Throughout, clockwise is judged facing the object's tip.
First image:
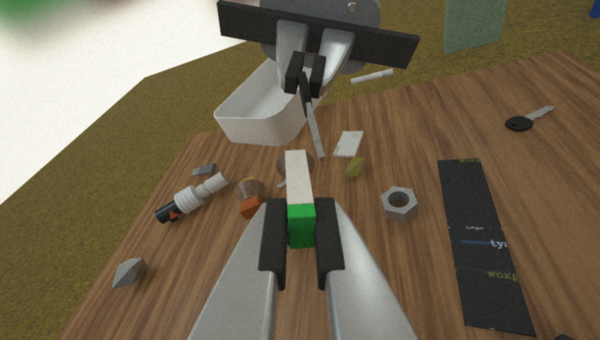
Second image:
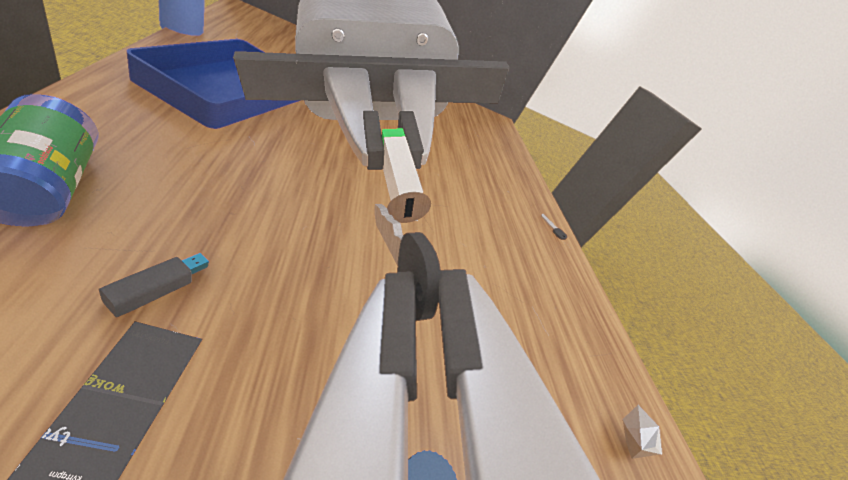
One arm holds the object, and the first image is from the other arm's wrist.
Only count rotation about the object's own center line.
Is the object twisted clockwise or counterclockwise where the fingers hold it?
Counterclockwise
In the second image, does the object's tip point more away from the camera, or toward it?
Away
